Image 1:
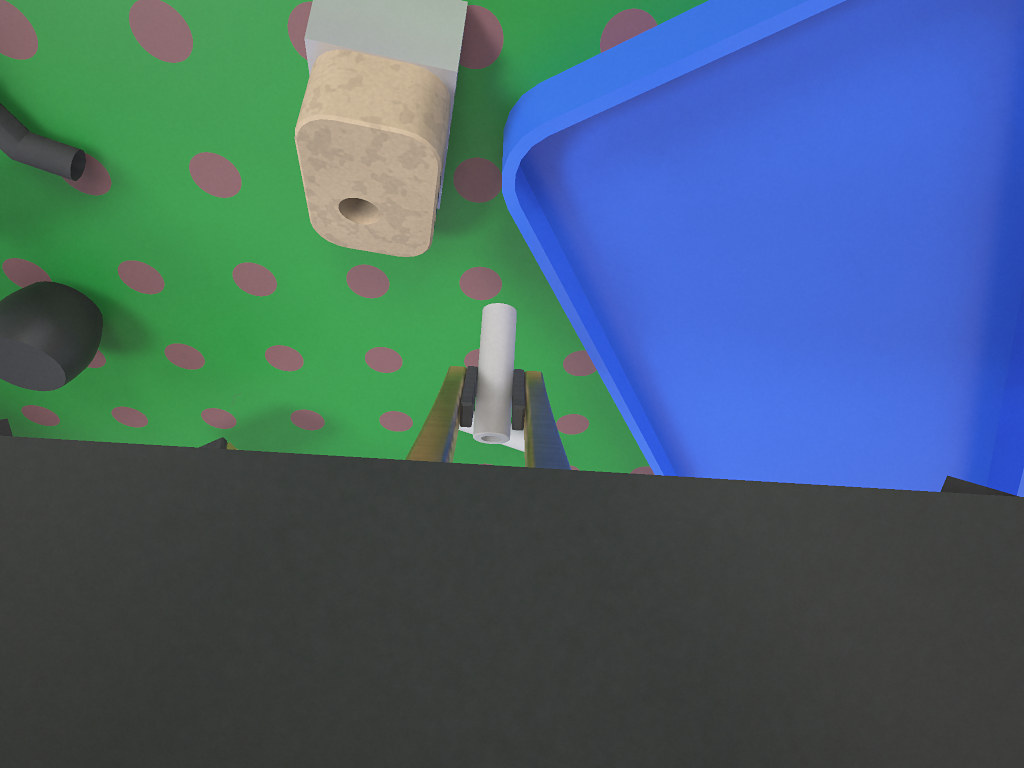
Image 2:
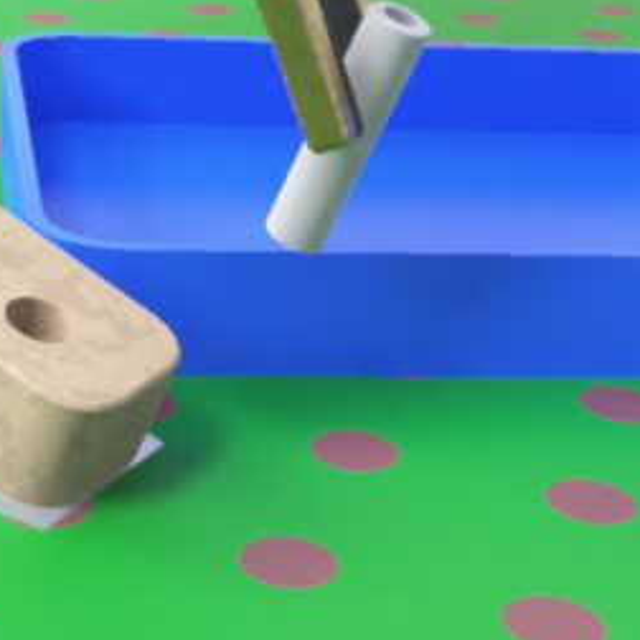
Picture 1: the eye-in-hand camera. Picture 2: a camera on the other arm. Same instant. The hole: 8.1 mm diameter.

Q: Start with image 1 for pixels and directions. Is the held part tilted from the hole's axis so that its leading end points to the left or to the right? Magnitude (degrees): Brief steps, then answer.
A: Leading end at [499, 311]
20 mm back along its center line: [494, 397]
If it were straight, that would be at [491, 397]
The difference has a component of 2.6 px to the right
At about 4.83 px/mm, that's 2.6 / 4.83 = 0.5 mm
Its back end leans asin(0.5 / 20) = 1° that way, so its leading end points to the left
Answer: 1 deg left
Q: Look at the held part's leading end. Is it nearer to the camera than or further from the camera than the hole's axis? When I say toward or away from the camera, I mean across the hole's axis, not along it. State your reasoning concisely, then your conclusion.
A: Image 1: leading end at [499, 311], hole at [359, 211]
Image 2: leading end at [294, 234], hole at [39, 320]
Let g be the gap along the axis, d the offset away from image 1's camera, and s the offset to the right in image 1
s ≈ 31.3 mm
In image 1 it looks 12.7 mm out along the axis: 0.82 g + 0.57 d - 0.09 s = 12.7
In image 2 it looks 24.8 mm across the axis (right is positive): 0.91 d + 0.42 s = 24.8
Solving: g = 10.0 mm, d = 12.8 mm
Answer: Further
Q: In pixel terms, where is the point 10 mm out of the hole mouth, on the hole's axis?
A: [350, 254]
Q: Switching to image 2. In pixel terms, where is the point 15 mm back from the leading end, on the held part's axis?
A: [347, 127]
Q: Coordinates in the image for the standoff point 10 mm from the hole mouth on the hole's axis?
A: [67, 247]
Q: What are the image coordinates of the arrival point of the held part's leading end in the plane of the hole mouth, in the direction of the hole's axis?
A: [262, 299]
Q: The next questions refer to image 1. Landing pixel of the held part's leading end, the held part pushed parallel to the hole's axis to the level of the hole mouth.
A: [503, 273]
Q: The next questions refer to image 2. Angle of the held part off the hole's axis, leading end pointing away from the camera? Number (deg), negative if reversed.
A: -2
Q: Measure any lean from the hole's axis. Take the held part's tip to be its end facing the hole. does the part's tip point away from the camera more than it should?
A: no
